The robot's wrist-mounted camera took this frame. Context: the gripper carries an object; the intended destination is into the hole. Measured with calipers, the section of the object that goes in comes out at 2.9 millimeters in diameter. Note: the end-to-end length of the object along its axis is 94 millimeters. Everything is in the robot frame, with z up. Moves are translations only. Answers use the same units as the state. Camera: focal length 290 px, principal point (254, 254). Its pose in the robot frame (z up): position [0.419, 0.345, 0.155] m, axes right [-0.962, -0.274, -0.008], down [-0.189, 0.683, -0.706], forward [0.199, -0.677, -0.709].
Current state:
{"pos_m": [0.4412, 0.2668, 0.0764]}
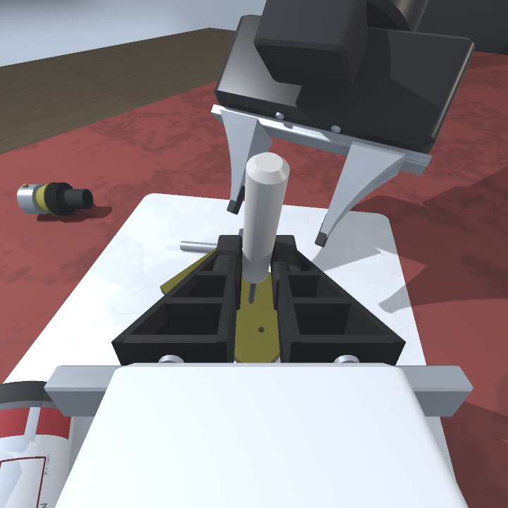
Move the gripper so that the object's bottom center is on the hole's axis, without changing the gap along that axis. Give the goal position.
[0.4358, 0.2645, 0.0764]

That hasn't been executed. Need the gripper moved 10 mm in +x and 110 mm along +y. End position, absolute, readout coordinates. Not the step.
[0.4512, 0.3768, 0.0764]
